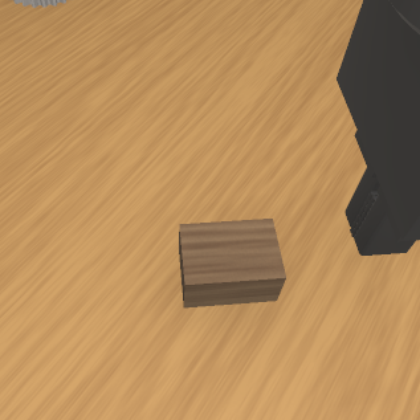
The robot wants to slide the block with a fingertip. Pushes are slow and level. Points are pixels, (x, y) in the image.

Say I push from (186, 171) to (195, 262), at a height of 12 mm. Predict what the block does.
It slides, and turns counterclockwise by about 40° (seen from above).
